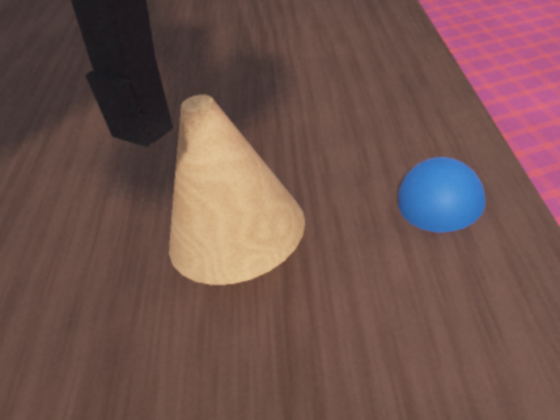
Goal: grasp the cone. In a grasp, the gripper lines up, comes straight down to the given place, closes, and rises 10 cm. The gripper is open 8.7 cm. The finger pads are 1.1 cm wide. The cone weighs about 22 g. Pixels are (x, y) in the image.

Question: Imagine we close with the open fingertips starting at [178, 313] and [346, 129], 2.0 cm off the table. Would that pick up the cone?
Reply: No
